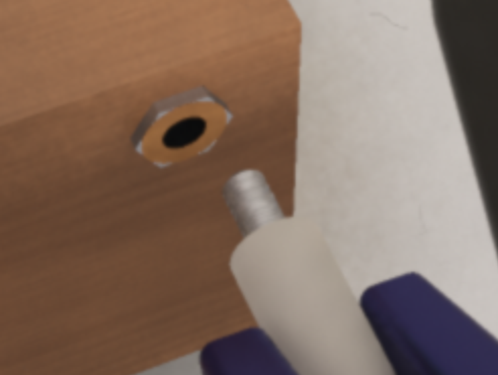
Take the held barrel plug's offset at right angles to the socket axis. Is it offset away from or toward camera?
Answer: Toward

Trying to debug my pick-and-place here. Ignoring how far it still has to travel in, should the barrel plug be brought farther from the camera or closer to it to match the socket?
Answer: Farther

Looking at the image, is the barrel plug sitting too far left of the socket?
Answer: No

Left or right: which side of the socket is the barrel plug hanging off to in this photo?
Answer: right

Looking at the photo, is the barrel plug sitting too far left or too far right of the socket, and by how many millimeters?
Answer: Too far right, 3.3 mm

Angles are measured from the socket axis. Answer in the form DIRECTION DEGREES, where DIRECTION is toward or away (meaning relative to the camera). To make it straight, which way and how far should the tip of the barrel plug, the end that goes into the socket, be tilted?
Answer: toward 2

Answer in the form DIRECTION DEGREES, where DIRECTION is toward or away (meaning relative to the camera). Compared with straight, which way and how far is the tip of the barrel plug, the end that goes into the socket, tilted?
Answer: away 2
